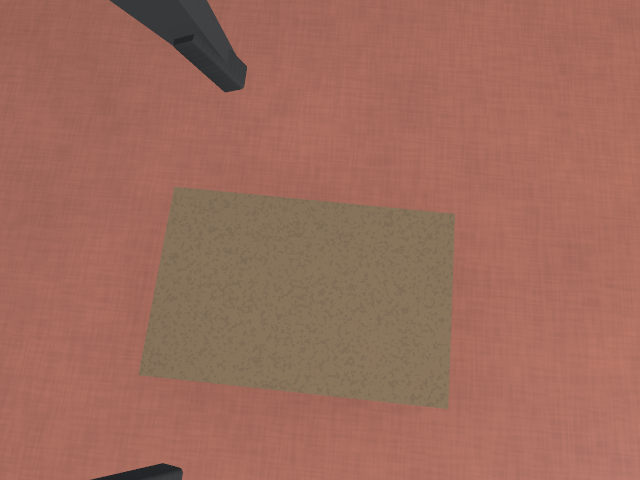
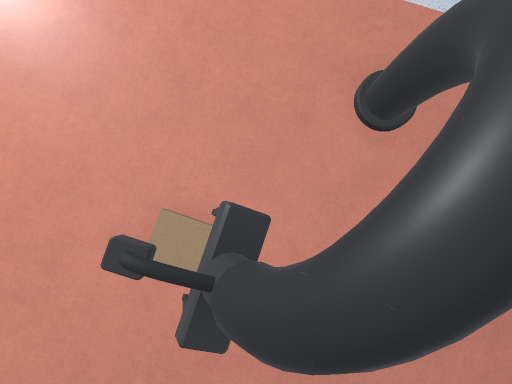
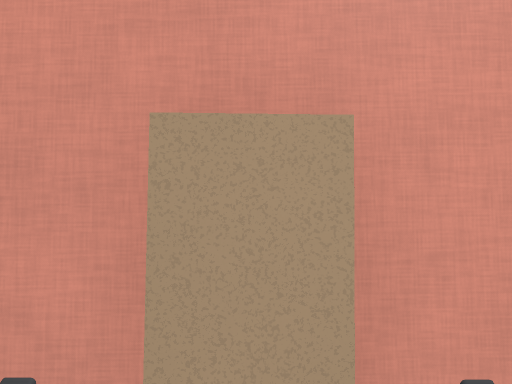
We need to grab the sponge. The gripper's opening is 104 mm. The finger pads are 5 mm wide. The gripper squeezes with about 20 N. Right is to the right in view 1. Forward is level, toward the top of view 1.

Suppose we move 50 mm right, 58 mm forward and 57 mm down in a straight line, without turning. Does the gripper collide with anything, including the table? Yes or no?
Yes
